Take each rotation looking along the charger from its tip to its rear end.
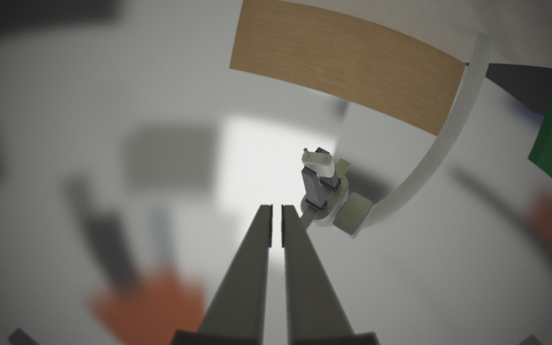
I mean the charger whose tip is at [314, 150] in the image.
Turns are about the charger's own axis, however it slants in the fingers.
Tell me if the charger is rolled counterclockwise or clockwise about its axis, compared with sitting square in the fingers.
Counterclockwise

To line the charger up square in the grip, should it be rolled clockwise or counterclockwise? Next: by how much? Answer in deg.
21 degrees clockwise
